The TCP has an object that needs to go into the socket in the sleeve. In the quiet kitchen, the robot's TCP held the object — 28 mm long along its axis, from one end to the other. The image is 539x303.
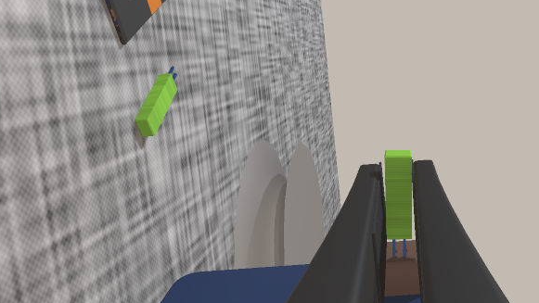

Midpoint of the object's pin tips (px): (399, 255)
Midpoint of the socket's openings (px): (399, 251)
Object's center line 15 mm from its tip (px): (398, 202)
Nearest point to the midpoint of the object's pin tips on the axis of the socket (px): (399, 249)
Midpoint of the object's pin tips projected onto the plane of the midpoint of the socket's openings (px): (399, 256)

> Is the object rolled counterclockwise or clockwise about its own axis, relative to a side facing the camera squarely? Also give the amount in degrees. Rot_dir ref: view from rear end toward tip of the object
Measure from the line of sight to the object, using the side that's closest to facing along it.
Can't tell exactly from this view: somewhere between 5 degrees clockwise and 30 degrees counterclockwise. A closer look or another angle would help.

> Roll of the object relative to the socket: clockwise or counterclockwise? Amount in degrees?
Hard to tell from this view: somewhere between 21 degrees clockwise and 14 degrees counterclockwise. A closer look or another angle would help.

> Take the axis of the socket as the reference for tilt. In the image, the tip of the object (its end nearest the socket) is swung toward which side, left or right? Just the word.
left

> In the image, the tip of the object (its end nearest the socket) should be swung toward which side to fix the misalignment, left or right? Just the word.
right

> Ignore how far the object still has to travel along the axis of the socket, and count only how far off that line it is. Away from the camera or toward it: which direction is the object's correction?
Away from the camera.

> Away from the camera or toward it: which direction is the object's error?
Toward the camera.

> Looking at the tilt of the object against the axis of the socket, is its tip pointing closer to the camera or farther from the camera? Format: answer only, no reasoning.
Farther

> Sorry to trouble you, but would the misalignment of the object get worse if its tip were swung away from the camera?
Yes
